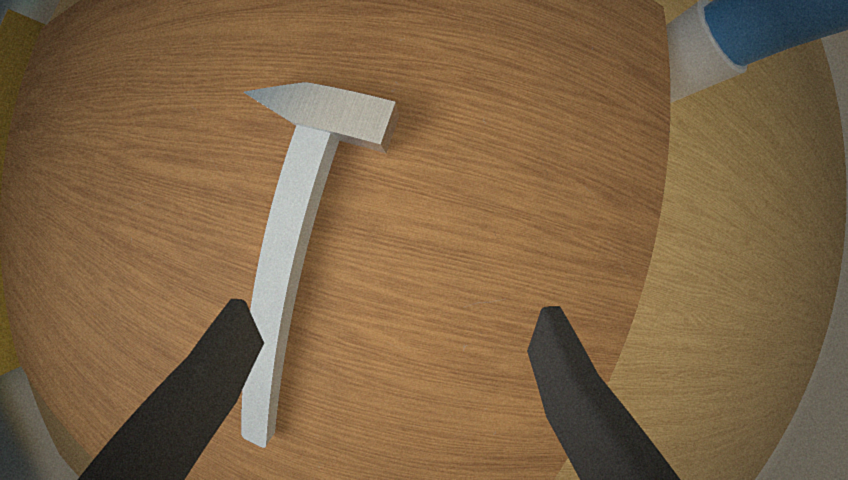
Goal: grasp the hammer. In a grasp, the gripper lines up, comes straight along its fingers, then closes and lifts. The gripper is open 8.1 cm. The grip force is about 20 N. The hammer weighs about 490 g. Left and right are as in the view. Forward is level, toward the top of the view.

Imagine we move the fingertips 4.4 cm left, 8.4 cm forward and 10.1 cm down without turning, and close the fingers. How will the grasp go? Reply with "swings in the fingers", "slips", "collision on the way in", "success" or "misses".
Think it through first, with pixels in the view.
Open fingertips: [277, 136] and [402, 128]
Their height above the table: 1.2 cm
Way in: clear.
The fingers overlap it by 1.8 cm from their tips.
Width at the pads: 6.7 cm
Once gripped, the pads press on it about 20° from head-on.
Weight: about 490 g
Center of mass: [318, 141]
The pads can hold that.
Answer: success

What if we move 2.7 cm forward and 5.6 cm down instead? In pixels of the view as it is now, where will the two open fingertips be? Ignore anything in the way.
[314, 225] and [493, 226]

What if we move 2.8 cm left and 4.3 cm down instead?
[251, 287] and [431, 294]
